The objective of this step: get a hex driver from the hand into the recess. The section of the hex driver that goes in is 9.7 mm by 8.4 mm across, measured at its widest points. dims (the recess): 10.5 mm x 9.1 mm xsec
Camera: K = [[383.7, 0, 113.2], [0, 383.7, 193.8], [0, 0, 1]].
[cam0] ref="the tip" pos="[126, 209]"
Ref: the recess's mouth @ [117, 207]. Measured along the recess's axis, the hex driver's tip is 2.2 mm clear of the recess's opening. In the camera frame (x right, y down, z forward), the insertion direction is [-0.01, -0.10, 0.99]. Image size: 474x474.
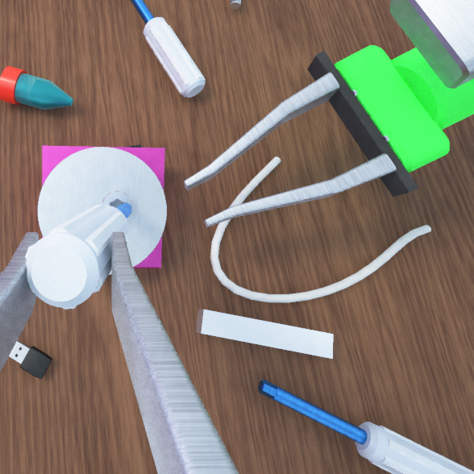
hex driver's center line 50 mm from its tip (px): [114, 219]
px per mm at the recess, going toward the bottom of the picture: 1.4
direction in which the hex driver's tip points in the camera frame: [0.16, -0.08, 0.98]
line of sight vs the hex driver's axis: 10°
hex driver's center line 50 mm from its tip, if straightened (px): [129, 221]
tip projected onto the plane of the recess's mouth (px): [125, 208]

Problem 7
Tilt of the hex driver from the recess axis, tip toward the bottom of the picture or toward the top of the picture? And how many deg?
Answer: down, 1°

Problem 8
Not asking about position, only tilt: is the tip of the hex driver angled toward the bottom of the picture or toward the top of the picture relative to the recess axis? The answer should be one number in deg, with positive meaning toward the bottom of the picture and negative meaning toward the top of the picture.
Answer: 1

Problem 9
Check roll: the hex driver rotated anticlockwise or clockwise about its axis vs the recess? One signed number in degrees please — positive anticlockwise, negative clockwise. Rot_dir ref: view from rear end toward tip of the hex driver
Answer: 1

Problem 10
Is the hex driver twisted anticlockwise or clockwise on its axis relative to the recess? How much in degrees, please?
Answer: anticlockwise, 1°

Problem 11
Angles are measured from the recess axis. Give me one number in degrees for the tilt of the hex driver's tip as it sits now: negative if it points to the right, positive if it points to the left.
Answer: -10°

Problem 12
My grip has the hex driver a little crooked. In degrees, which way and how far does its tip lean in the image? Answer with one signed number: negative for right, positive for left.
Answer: -10°
